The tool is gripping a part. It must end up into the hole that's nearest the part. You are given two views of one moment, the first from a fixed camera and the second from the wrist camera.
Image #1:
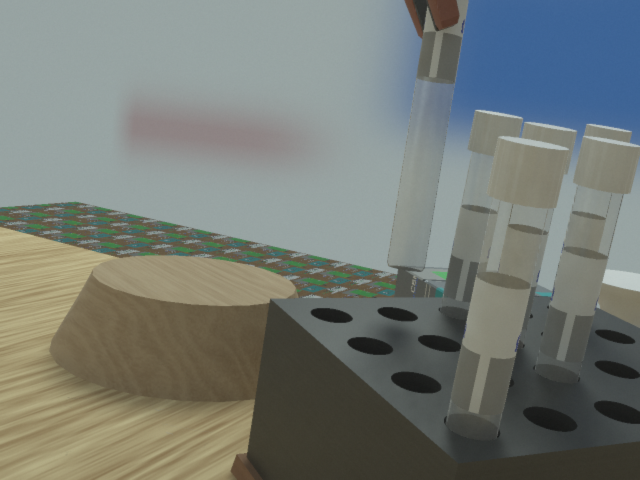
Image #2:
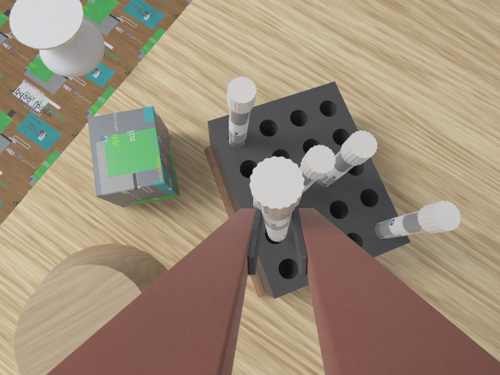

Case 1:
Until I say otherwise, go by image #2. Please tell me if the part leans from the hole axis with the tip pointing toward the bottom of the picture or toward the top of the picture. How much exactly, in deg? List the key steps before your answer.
Tip at [277, 232]
50 mm back along its center line: [277, 217]
If it were straight, that would be at [296, 219]
The difference has a component of 1.5 px toward the top of the picture
At about 2.51 px/mm, that's 1.5 / 2.51 = 0.6 mm
Its rear end leans asin(0.6 / 50) = 1° that way, so its tip points toward the bottom of the picture
=> Down, 1°

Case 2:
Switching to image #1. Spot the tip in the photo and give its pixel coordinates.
[405, 268]

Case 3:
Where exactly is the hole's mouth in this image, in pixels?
[397, 314]

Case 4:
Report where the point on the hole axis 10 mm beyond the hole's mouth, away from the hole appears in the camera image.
[403, 280]

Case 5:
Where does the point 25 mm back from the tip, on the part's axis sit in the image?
[419, 178]

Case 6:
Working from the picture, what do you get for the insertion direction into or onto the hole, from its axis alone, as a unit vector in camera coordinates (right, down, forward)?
[-0.15, 0.96, 0.24]

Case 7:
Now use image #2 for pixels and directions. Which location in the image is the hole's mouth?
[274, 234]

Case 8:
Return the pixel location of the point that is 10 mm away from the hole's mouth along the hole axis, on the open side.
[277, 232]

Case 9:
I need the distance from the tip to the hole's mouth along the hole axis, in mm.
13.1 mm

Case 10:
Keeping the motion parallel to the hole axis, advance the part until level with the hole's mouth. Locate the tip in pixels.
[273, 234]

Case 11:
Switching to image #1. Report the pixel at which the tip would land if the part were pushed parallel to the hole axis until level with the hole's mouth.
[396, 313]

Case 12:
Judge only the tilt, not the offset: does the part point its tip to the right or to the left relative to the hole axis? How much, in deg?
Right, 1°

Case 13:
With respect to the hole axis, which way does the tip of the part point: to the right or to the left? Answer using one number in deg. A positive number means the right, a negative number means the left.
1
